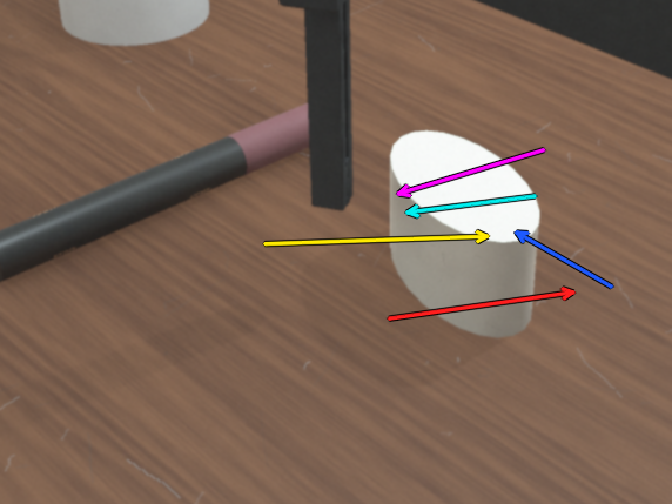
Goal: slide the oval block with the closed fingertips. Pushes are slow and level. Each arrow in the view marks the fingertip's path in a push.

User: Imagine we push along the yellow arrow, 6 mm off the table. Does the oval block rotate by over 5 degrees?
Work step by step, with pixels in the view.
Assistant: The push goes from (265, 243) to (486, 236).
In the view, it goes mostly right.
The center of mass is at (460, 229). Projected to the push's height, it's at (459, 260).
The push's line passes above the center of mass.
Pushing right, above the center of mass, turns it clockwise.
Answer: Yes
